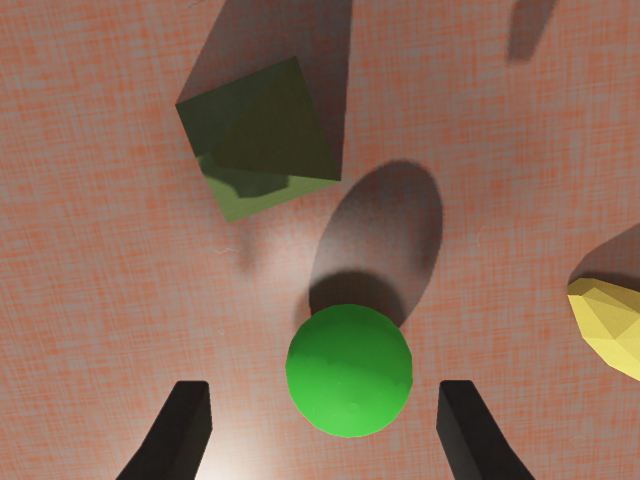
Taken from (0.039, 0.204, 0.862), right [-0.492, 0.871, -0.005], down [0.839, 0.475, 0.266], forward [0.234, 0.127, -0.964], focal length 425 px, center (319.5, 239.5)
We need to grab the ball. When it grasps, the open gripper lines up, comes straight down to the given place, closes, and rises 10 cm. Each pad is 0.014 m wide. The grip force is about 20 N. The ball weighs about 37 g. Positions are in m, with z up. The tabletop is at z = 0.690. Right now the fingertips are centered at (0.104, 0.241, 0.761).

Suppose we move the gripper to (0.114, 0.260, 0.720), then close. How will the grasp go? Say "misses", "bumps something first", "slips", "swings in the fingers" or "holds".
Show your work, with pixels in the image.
Open fingertips: (271, 378) and (435, 378)
Their height above the table: 0.030 m
Way in: clear.
The fingers overlap it by 0.019 m from their tips.
Width at the pads: 0.047 m
Once gripped, the pads press on it about 10° from head-on.
Weight: about 37 g
Center of mass: (348, 367), 0.001 m horizontally from the middle of where it's gripped
The pads can hold that.
Answer: holds

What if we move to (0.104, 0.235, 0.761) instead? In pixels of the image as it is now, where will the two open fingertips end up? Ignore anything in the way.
(190, 396) and (418, 395)

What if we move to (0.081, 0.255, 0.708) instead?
(304, 288) and (465, 287)

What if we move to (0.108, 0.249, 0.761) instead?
(228, 428) and (451, 428)

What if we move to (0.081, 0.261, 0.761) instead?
(315, 375) and (546, 375)

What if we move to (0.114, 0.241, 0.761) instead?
(196, 432) and (417, 432)
